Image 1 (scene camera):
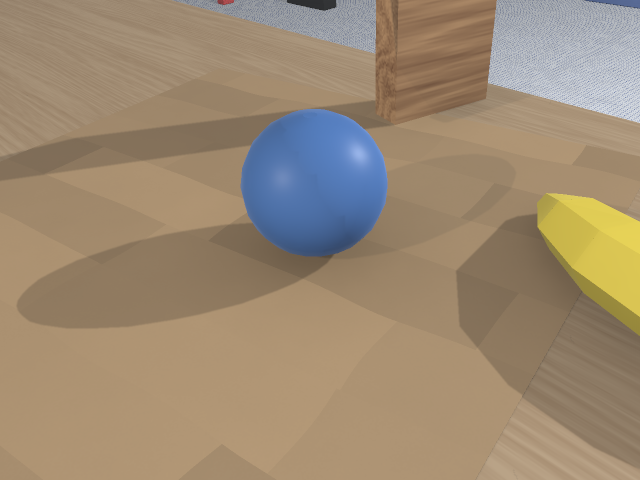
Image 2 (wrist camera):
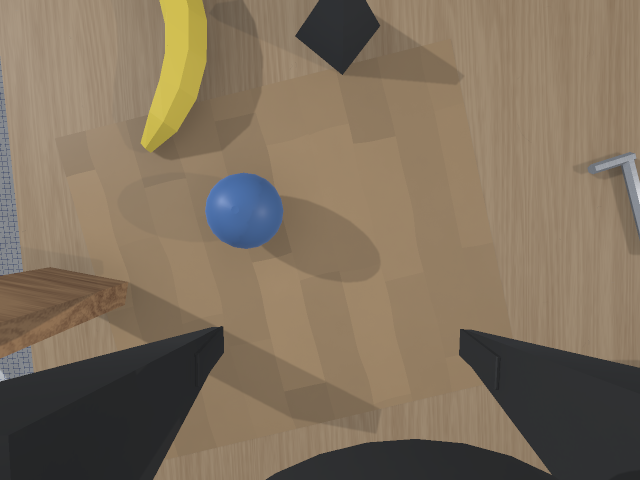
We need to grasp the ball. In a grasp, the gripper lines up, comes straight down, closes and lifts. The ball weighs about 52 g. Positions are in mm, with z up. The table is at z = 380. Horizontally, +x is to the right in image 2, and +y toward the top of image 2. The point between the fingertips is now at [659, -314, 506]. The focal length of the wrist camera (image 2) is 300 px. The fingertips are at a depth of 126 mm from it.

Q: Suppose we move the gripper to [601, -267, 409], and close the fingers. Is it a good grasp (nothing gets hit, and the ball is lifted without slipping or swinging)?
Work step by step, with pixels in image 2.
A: Open fingertips: [185, 225] and [320, 227]
Their height above the table: 29 mm
Way in: clear.
The fingers overlap it by 25 mm from their tips.
Width at the pads: 53 mm
Once gripped, the pads press on it about 15° from head-on.
Weight: about 52 g
Center of mass: [245, 211], 11 mm horizontally from the middle of where it's gripped
The pads can hold that.
Answer: Yes.

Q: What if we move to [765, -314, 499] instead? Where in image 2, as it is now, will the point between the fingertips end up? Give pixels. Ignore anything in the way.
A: [579, 334]

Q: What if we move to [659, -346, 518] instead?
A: [343, 432]
